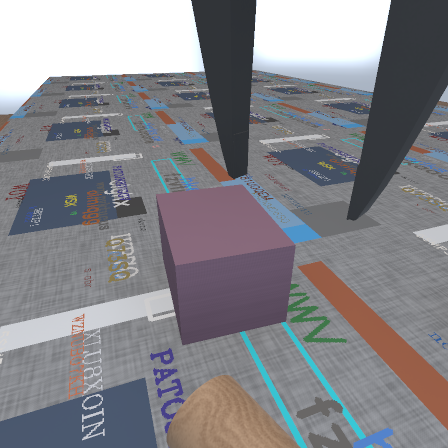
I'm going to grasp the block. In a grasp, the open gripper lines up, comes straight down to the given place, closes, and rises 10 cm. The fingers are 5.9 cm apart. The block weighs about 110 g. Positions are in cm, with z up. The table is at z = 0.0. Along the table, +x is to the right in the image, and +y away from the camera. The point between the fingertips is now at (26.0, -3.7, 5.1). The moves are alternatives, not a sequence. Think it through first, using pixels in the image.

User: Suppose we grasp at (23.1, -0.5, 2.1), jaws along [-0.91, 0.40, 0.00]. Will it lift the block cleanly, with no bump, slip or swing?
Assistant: Open fingertips: (181, 209) and (275, 229)
Their height above the table: 2.1 cm
Way in: clear.
The fingers overlap it by 2.1 cm from their tips.
They meet a corner or a slope.
That's too steep for friction to hold.
Answer: No

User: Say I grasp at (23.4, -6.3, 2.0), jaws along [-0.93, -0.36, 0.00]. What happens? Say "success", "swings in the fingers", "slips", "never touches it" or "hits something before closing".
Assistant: Open fingertips: (165, 301) and (293, 268)
Their height above the table: 2.0 cm
Way in: clear.
The fingers overlap it by 2.1 cm from their tips.
Width at the pads: 4.7 cm
Once gripped, the pads press on it head-on.
Weight: about 110 g
Center of mass: (216, 253), 2.4 cm horizontally from the middle of where it's gripped
The pads can hold that.
Answer: success

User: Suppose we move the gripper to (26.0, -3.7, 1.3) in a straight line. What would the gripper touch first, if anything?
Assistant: Path of the gripper's tip: (289, 193) to (282, 262)
Height above the table: 5.1 cm to 1.3 cm
After 1.0 cm, a finger hits the block at (245, 191).
Answer: The block
